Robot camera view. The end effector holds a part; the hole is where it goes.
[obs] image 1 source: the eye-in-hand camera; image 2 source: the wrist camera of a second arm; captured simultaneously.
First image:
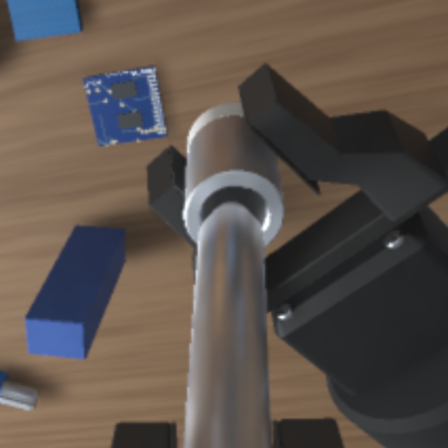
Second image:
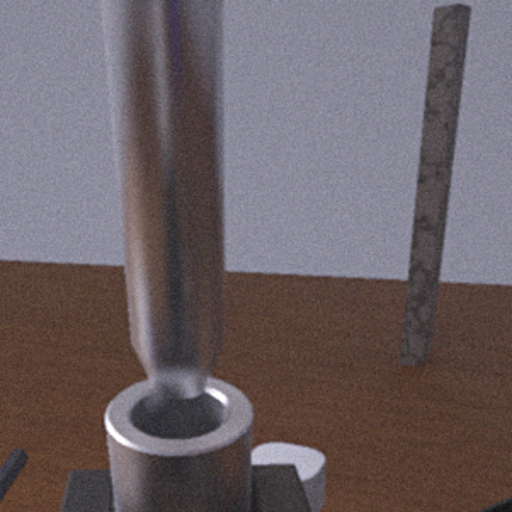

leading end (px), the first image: (231, 217)
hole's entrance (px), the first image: (234, 216)
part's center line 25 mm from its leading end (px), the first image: (230, 282)
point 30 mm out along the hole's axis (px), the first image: (237, 295)
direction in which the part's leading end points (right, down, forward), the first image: [0.12, -0.64, 0.76]
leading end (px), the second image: (180, 386)
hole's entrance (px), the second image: (178, 409)
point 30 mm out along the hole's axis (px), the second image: (170, 210)
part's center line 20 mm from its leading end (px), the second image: (174, 256)
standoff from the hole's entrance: 3.2 mm
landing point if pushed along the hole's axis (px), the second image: (181, 403)
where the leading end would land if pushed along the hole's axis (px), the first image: (230, 210)

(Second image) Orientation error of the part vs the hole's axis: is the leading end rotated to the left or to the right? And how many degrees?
1 degree right

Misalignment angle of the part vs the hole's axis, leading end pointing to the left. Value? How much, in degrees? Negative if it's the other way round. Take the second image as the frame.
-1

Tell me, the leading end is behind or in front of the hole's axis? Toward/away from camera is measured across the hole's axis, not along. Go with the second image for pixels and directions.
behind

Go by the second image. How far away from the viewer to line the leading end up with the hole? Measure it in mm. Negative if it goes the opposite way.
-1.7

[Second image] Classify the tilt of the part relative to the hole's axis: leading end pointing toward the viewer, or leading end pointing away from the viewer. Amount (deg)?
1 degree toward

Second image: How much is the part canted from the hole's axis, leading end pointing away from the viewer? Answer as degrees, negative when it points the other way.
-1

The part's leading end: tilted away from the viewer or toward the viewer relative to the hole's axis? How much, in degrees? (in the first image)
1 degree away

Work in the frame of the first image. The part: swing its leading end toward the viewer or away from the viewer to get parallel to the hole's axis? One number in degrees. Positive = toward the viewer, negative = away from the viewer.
+1
